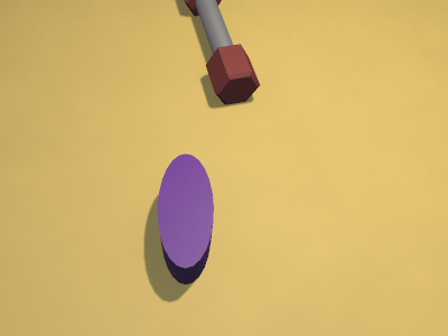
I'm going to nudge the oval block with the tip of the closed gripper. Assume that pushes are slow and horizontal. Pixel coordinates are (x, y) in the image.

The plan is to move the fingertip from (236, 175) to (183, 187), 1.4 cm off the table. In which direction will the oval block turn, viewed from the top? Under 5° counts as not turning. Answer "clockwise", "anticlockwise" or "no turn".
anticlockwise
